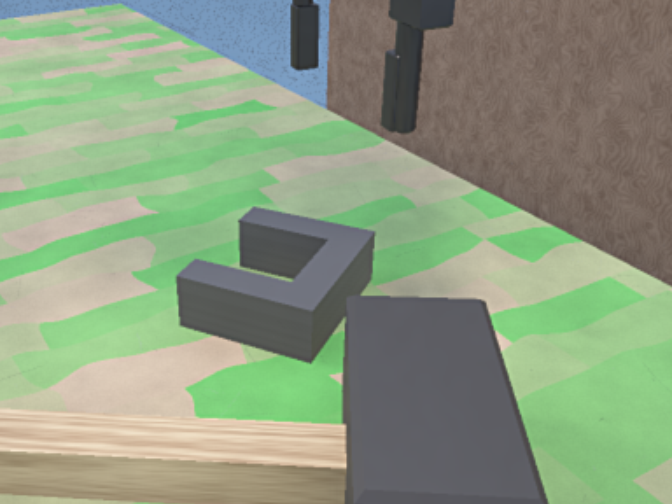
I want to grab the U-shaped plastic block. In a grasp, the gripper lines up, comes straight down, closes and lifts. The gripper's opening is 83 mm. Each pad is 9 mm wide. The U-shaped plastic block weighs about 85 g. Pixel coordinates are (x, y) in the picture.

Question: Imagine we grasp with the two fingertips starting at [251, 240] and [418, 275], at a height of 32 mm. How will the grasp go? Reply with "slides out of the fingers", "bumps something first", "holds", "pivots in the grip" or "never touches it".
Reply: never touches it
